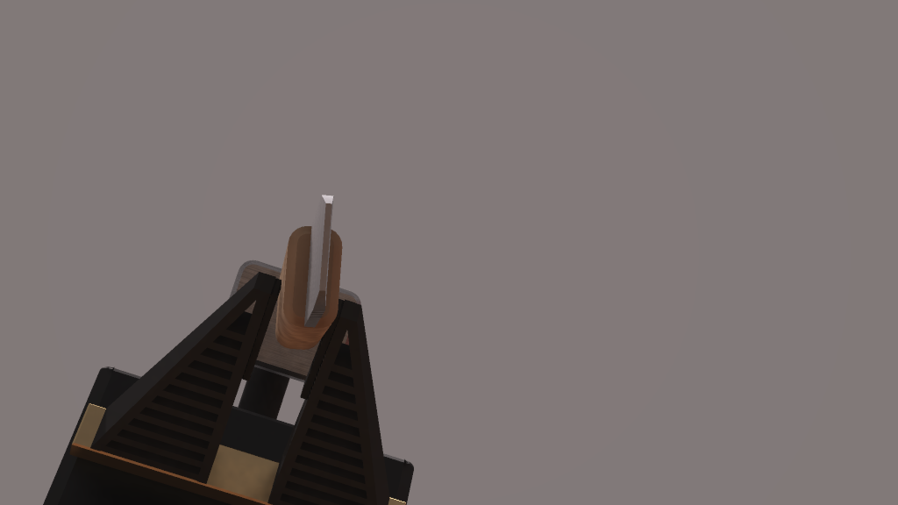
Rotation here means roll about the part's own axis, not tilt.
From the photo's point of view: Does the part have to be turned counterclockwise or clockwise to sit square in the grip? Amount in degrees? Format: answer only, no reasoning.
14° clockwise
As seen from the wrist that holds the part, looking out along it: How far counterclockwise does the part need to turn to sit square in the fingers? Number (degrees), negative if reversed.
14
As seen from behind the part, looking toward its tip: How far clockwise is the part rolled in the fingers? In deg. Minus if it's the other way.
14
